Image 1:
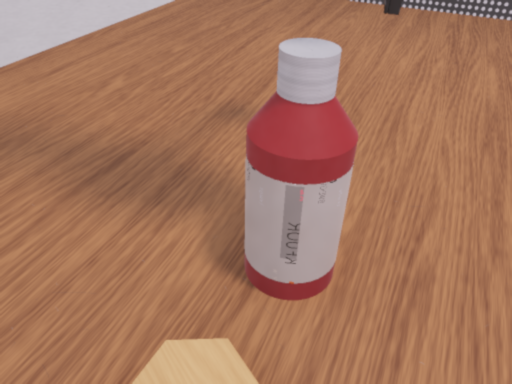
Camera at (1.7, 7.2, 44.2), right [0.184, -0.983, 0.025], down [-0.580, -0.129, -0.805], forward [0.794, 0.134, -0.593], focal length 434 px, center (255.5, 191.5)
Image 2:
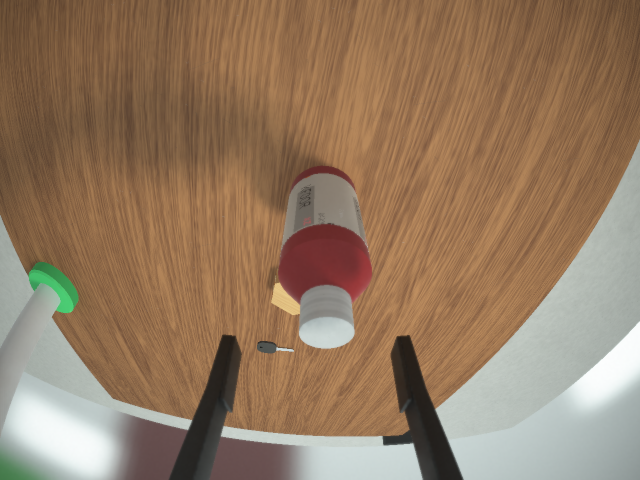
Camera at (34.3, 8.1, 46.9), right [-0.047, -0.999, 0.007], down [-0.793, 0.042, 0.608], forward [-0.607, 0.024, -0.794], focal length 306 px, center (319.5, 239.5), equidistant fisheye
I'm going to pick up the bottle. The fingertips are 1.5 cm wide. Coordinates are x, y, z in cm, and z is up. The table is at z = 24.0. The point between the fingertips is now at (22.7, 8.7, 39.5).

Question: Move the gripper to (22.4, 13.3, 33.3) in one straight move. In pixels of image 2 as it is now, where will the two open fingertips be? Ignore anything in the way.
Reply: (189, 260) and (298, 262)

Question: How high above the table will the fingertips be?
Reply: 9.3 cm

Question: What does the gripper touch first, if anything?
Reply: The bottle

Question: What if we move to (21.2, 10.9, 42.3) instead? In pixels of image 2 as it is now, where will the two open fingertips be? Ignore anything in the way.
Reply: (194, 409) and (348, 417)

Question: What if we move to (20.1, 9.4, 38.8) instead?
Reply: (241, 359) and (371, 360)
